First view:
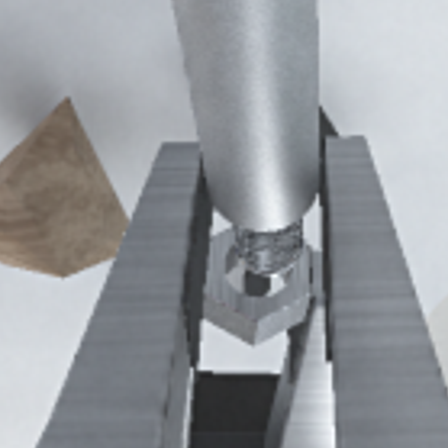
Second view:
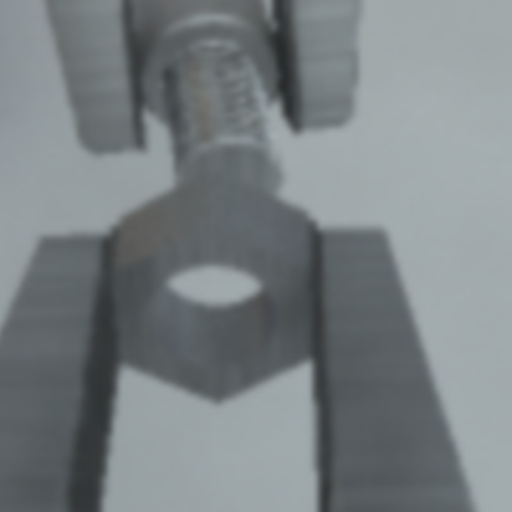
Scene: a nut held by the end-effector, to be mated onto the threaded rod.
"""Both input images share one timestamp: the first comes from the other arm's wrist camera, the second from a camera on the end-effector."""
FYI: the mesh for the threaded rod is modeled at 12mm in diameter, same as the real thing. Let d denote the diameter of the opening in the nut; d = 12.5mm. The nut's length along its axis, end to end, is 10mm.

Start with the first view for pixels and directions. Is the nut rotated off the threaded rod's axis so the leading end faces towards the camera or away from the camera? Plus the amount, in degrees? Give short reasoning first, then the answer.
Leading end at (257, 266)
10 mm back along its center line: (253, 291)
If it were straight, that would be at (260, 289)
The difference has a component of 1.7 px towards the camera
At about 4.88 px/mm, that's 1.7 / 4.88 = 0.3 mm
Its rear end leans asin(0.3 / 10) = 2° that way, so its leading end points away from the camera
=> Away, 2°
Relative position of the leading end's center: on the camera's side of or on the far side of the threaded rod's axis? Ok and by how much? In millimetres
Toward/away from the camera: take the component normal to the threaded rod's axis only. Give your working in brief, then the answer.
The first view: leading end at (257, 266), threaded rod at (270, 245)
The second view: leading end at (216, 256), threaded rod at (231, 183)
Let g be the gap along the axis, d the offset away from the first view's camera, and s the offset to the right in the first view
s ≈ -2.7 mm
In the first view it looks 3.4 mm out along the axis: 0.45 g - 0.89 d - 0.02 s = 3.4
In the second view it looks 7.2 mm out along the axis: 0.59 g + 0.79 d + 0.17 s = 7.2
Solving: g = 10.7 mm, d = 1.7 mm
=> Far side, 1.7 mm
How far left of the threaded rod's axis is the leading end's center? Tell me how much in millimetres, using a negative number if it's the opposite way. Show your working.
Leading end at (257, 266), threaded rod at (270, 245)
Gap along the axis ≈ 10.7 mm
Pushed straight on, it lands at (254, 238)
Its miss has a component of 15.3 px left
Scale that way ≈ 5.74 px/mm
Offset = 15.3 / 5.74 = 2.7 mm
=> 2.7
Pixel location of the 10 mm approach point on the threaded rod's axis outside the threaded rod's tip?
(272, 270)
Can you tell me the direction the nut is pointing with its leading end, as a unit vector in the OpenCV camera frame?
[0.12, -0.65, -0.75]
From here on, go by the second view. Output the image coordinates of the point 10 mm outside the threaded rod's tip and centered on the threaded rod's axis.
(242, 238)
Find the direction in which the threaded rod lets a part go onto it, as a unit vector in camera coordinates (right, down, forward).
[-0.16, -0.54, 0.83]
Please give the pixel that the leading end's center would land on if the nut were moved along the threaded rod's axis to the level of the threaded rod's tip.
(206, 196)
